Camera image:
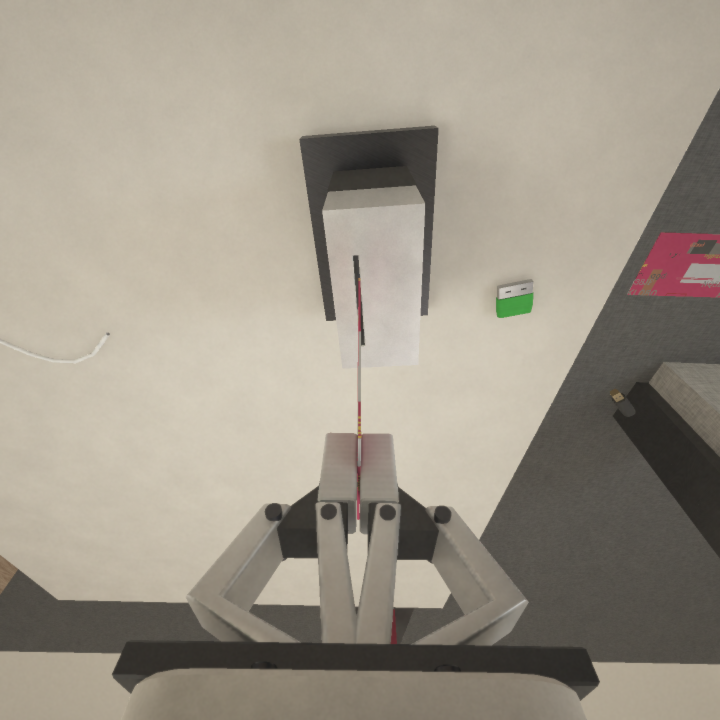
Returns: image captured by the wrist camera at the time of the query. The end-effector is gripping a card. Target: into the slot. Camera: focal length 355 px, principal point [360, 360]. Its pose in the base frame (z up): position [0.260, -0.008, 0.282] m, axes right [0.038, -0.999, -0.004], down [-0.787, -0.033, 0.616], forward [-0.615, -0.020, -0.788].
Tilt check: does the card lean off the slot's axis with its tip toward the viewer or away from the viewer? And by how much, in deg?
Toward, 5°

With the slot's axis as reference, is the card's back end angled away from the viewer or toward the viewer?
Away
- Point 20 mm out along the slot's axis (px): [359, 324]
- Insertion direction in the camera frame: [0.00, -0.62, 0.79]
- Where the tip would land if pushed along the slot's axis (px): [359, 303]
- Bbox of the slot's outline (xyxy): [352, 255, 364, 345]

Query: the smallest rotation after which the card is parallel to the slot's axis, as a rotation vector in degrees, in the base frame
[-1, 5, 0]

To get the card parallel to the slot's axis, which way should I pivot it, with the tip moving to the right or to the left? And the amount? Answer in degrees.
0°

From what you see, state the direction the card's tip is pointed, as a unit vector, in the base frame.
[0.09, 0.01, -1.00]
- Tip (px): [358, 324]

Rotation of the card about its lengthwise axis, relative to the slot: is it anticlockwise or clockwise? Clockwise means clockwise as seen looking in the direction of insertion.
Clockwise

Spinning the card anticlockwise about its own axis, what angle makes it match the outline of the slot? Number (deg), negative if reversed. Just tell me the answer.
5
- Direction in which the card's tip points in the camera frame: [0.00, -0.69, 0.73]
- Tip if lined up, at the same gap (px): [359, 326]
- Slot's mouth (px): [359, 304]
